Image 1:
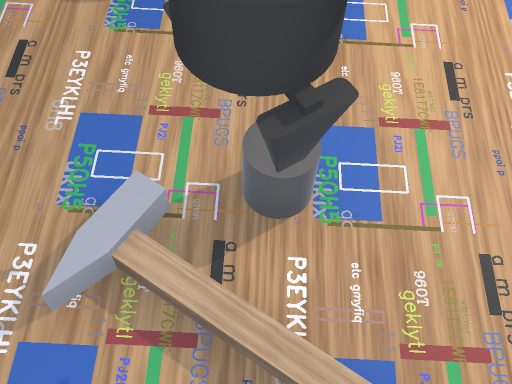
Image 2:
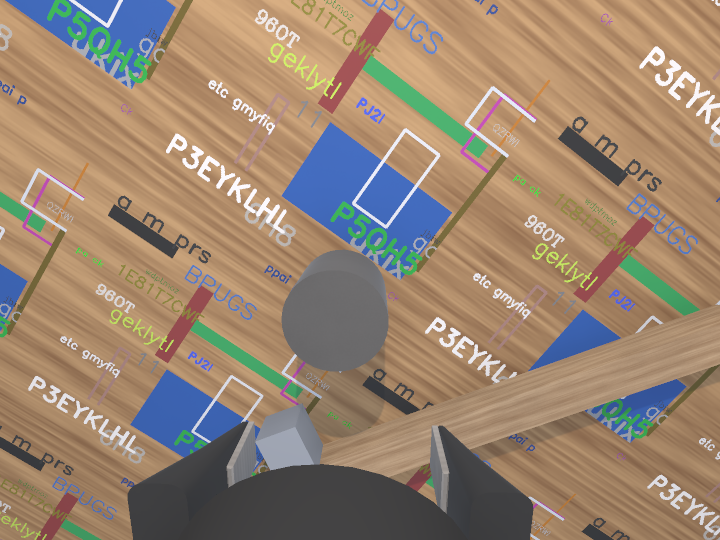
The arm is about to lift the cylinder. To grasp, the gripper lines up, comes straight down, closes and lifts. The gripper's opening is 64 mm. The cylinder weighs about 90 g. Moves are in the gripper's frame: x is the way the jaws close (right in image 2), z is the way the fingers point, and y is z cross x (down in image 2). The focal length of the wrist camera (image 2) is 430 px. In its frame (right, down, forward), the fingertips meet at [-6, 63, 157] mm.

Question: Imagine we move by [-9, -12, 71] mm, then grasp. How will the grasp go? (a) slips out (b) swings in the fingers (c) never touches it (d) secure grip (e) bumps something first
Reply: d

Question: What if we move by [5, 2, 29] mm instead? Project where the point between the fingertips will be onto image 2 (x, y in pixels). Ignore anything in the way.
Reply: [357, 407]

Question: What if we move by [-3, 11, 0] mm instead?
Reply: [335, 470]

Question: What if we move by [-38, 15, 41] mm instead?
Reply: [268, 415]

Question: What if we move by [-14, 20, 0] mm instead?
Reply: [306, 490]

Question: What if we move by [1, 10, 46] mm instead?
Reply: [351, 400]

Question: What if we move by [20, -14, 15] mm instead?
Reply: [395, 388]

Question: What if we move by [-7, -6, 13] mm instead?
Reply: [326, 408]
